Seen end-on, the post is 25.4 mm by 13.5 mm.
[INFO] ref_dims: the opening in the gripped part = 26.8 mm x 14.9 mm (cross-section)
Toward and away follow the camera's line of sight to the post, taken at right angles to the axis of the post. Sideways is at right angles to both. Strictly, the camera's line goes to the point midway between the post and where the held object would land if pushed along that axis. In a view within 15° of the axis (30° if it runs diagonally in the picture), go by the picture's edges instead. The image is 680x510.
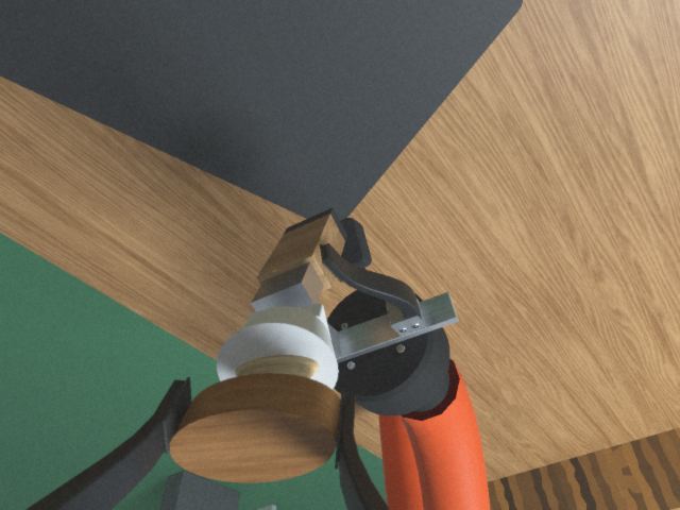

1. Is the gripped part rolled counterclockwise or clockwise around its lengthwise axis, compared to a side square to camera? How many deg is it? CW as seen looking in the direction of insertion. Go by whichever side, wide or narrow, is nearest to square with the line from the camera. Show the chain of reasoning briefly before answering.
Across its leading end, its midline runs from (255, 331) to (327, 322)
Square to the camera, that would run from (255, 315) to (326, 338)
So it's rolled about 29° counterclockwise
Final answer: 29° counterclockwise
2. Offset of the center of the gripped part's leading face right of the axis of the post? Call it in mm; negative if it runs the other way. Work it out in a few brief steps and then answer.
Leading end at (291, 326), post at (283, 305)
Gap along the axis ≈ 14.4 mm
Pushed straight on, it lands at (298, 309)
Its miss has a component of 15.0 px right
Scale that way ≈ 2.33 px/mm
Offset = 15.0 / 2.33 = 6.4 mm
Final answer: 6.4
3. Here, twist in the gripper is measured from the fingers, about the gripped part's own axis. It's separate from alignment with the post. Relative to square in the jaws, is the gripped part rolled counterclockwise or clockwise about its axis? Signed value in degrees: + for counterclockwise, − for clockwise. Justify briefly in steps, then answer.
Across its leading end, its midline runs from (255, 331) to (327, 322)
Square in the fingers, that would run from (254, 323) to (328, 330)
So it's rolled about 14° counterclockwise
Final answer: 14
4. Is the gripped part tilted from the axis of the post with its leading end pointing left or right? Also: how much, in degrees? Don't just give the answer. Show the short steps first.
Leading end at (291, 326)
50 mm back along its center line: (262, 414)
If it were straight, that would be at (256, 413)
The difference has a component of 5.4 px right
At about 3.22 px/mm, that's 5.4 / 3.22 = 1.7 mm
Its tail end leans asin(1.7 / 50) = 2° that way, so its leading end points left
Final answer: 2° left
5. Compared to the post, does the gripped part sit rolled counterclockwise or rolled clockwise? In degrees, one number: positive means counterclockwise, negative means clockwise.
-16
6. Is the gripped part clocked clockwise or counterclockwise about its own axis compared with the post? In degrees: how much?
16° clockwise
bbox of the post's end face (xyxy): [250, 282, 316, 327]
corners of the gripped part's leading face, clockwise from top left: (249, 312), (322, 302), (331, 341), (260, 349)
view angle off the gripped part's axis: 34°
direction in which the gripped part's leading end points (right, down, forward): [0.07, -0.41, 0.91]
